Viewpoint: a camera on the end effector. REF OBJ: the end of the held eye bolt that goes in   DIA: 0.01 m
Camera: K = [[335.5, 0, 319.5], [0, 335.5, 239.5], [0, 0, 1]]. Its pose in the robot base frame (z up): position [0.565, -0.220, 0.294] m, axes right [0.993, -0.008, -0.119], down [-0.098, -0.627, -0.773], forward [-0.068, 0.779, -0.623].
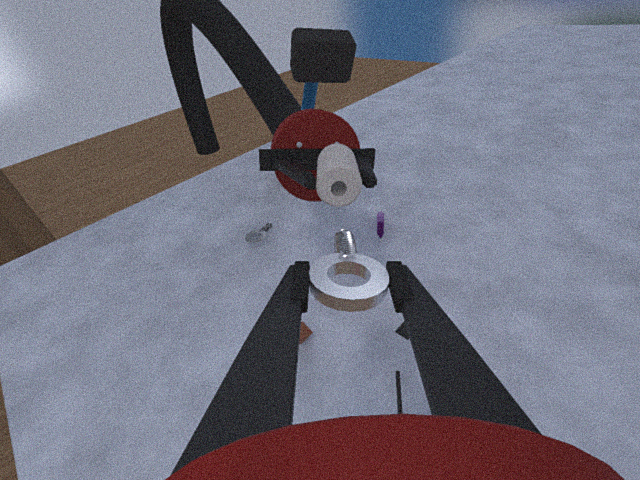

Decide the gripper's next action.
It's lined up and straight, so push it straight in.
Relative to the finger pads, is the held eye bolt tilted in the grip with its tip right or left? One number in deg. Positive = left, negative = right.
0
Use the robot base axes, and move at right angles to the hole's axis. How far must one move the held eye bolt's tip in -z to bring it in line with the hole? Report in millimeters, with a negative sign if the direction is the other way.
0
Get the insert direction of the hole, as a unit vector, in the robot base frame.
[0.00, 0.99, -0.16]
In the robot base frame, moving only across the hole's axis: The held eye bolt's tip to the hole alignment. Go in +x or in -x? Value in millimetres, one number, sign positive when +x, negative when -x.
0
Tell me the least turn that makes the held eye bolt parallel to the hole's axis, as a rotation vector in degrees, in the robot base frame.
[0, 0, 0]
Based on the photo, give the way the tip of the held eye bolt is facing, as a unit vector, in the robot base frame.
[0.00, 0.99, -0.16]
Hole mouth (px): [338, 188]
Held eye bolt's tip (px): [344, 237]
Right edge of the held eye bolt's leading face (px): [354, 236]
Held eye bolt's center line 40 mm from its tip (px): [349, 289]
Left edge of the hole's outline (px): [330, 189]
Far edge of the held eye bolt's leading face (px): [344, 246]
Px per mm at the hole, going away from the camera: 1.5
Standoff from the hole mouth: 65 mm
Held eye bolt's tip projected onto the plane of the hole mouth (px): [338, 188]
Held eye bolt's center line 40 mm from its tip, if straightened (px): [349, 289]
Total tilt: 0°
